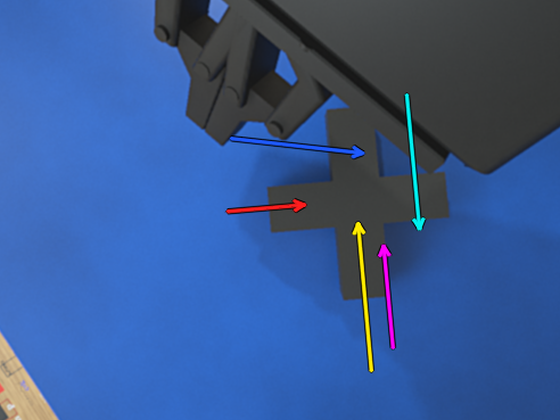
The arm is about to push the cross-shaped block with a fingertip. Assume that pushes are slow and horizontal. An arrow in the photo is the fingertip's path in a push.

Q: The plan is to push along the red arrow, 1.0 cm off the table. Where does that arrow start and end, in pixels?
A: From (228, 211) to (304, 204)

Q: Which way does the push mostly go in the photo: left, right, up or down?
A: right

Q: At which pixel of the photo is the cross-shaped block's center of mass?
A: (355, 201)

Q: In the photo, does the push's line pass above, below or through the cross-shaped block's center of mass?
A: Through it

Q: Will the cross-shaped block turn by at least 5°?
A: No
